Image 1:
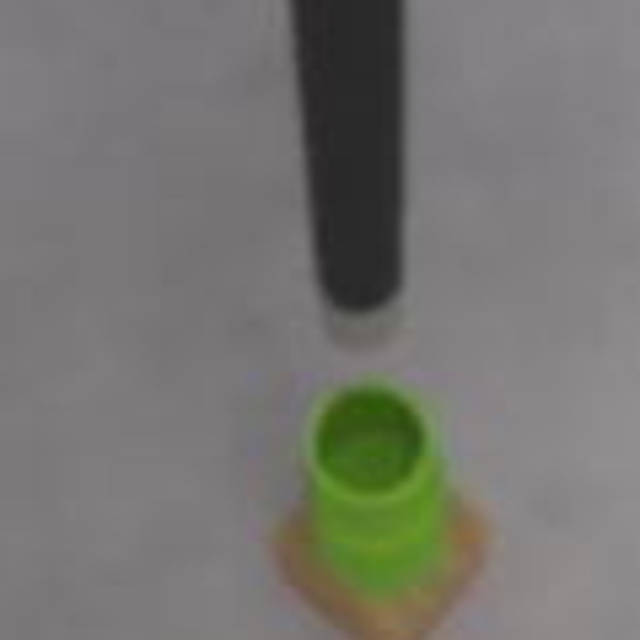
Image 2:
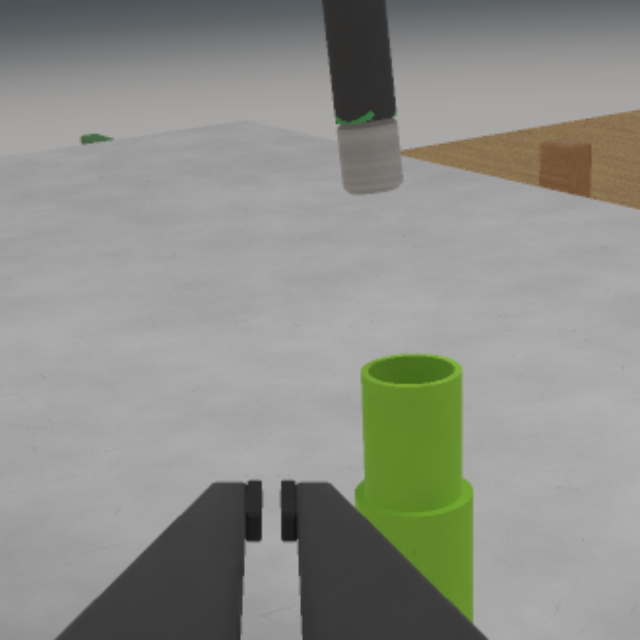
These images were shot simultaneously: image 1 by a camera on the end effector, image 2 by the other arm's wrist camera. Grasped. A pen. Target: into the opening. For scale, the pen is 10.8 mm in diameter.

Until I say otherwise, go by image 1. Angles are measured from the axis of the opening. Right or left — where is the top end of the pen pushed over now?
It is pushed over to the right.
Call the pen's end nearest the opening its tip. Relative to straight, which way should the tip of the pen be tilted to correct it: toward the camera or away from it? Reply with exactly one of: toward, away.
away
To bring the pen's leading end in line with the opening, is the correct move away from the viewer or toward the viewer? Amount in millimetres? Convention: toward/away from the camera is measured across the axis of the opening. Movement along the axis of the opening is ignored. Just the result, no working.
toward, 7.6 mm
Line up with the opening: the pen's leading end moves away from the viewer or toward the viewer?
toward
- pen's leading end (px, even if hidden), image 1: (361, 318)
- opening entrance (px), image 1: (369, 441)
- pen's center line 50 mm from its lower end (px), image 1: (352, 107)
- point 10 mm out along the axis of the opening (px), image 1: (366, 423)
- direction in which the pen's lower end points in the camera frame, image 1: [0.08, 0.49, 0.87]
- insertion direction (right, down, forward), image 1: [0.10, 0.39, 0.92]
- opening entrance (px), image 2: (411, 369)
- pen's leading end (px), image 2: (373, 190)
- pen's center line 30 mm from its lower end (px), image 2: (355, 14)
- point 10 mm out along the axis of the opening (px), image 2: (410, 317)
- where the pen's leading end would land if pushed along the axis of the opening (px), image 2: (378, 362)
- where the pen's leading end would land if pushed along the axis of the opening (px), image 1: (369, 390)
